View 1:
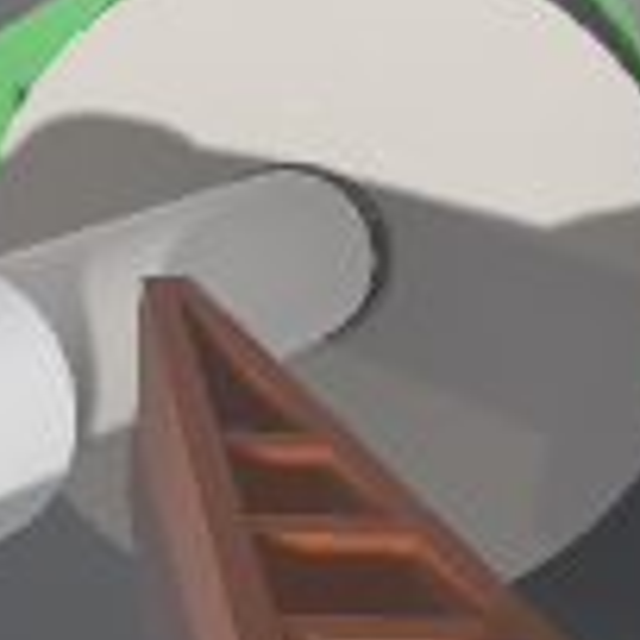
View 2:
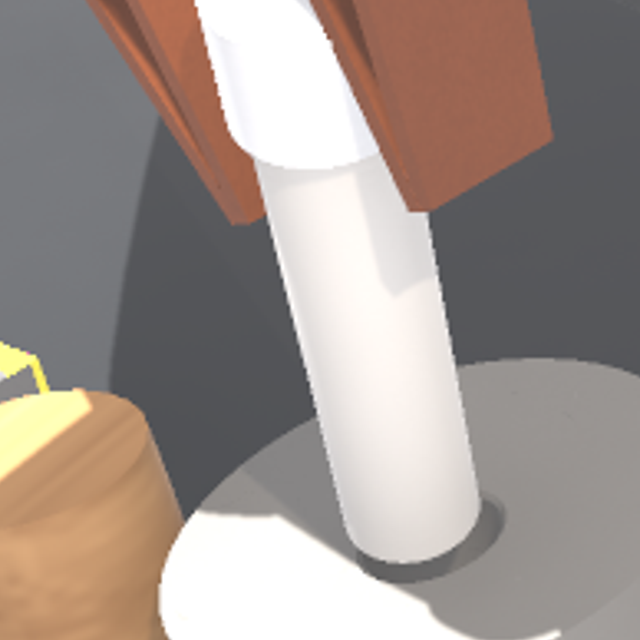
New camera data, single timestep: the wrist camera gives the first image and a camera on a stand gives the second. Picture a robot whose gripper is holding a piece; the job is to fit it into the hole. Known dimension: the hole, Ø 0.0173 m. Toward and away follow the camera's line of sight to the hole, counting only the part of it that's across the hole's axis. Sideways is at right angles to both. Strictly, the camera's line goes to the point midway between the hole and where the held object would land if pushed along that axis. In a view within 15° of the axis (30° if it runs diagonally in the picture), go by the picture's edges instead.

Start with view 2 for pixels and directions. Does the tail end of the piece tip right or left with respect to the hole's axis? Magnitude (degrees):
5° right

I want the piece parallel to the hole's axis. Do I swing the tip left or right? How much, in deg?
5° right

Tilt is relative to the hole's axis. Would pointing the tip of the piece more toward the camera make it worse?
No

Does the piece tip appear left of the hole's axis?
Yes

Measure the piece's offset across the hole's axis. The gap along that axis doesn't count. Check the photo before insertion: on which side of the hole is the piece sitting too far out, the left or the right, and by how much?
The left, 1 mm
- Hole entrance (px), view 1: (294, 257)
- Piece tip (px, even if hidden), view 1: (292, 254)
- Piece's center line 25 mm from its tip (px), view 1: (183, 300)
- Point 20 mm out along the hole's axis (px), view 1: (277, 323)
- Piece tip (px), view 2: (413, 515)
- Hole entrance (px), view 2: (431, 534)
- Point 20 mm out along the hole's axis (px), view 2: (382, 398)
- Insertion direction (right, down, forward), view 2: [0.17, 0.84, 0.51]
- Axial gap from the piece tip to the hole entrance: 4 mm
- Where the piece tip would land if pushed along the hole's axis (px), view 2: (422, 541)
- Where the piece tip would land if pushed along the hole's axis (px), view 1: (295, 243)

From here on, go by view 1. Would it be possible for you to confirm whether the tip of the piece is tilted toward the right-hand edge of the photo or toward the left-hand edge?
It is tilted toward the right-hand edge.

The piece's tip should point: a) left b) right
a
